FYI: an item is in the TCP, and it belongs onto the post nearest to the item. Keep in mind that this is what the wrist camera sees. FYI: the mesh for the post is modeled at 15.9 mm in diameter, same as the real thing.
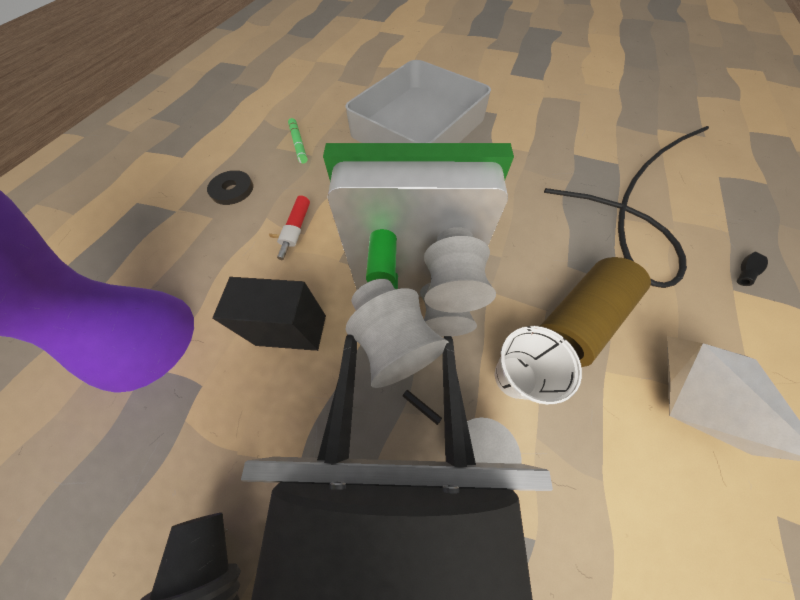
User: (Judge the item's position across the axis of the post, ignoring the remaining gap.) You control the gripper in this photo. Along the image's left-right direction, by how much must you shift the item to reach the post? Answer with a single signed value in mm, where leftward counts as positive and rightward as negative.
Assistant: -3.9 mm
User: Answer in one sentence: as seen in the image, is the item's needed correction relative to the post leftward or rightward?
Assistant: Its needed correction is rightward.
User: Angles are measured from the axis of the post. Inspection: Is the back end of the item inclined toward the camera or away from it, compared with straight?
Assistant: The back end is inclined 5.9° toward the camera.
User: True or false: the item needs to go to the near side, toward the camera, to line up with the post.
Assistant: False
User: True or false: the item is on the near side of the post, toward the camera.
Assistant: True
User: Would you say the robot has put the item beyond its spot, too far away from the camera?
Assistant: No
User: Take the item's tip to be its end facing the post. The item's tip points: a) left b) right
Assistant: a
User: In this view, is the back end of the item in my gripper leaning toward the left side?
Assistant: No
